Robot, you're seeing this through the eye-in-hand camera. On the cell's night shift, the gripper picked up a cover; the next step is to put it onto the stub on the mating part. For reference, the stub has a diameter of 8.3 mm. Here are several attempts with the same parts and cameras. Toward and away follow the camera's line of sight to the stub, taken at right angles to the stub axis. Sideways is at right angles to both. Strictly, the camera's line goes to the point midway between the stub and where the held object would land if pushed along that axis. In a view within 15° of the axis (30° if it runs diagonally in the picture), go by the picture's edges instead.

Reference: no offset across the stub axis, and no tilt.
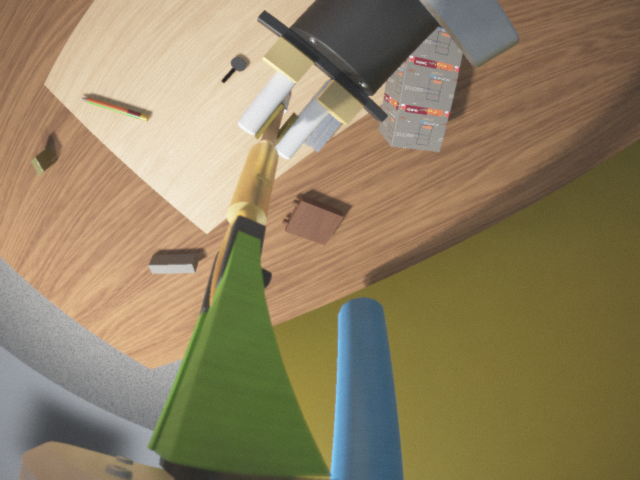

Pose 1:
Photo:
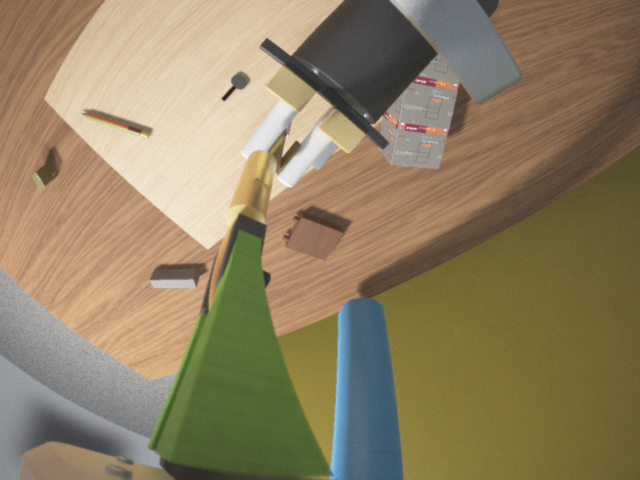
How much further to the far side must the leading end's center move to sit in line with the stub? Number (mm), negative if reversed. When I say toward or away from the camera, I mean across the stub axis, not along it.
+8.6
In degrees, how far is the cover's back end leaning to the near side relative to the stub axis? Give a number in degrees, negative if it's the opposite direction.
+2

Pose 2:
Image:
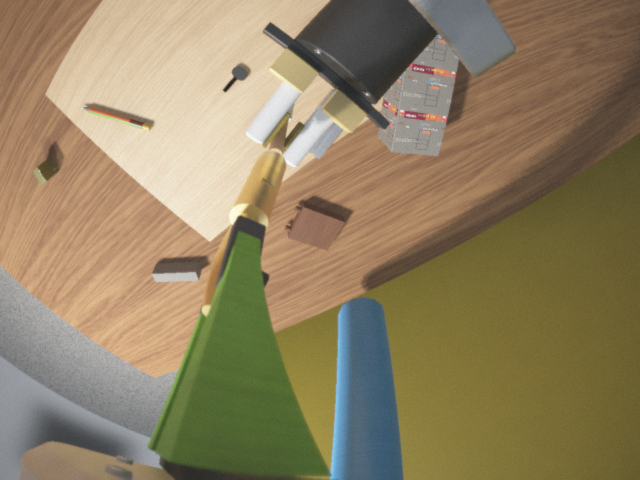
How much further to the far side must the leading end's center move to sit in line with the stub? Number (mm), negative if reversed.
+1.5
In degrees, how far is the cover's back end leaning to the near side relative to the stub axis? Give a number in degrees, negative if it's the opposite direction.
+2

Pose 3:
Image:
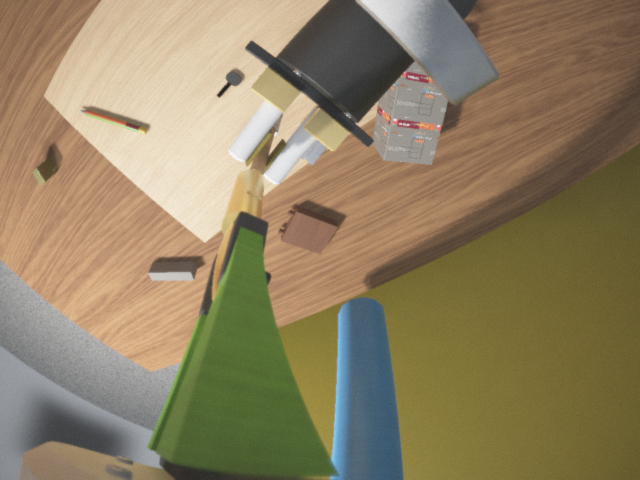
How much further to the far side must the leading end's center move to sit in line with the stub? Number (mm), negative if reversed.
+0.5
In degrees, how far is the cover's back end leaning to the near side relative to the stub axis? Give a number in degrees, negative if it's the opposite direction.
+14

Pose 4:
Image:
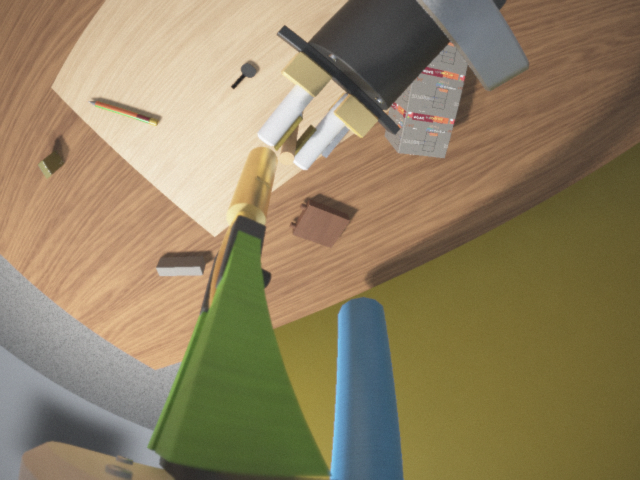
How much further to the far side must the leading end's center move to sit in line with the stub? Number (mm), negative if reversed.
+3.7
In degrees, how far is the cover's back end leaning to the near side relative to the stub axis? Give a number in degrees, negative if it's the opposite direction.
+2

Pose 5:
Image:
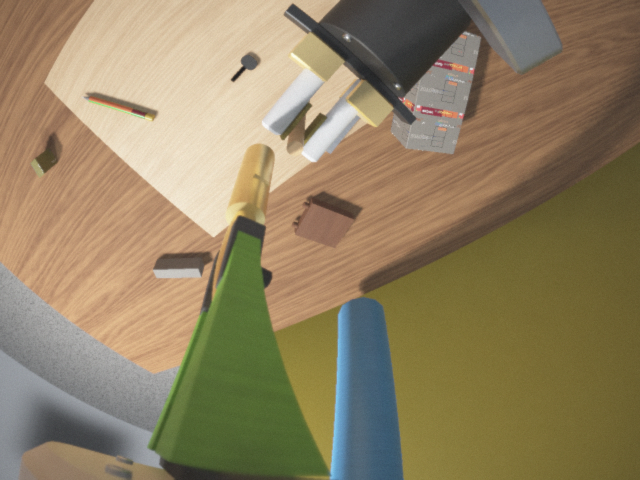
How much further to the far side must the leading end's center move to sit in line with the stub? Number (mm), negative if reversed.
-7.9
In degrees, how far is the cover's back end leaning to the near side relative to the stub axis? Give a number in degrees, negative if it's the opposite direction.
+1
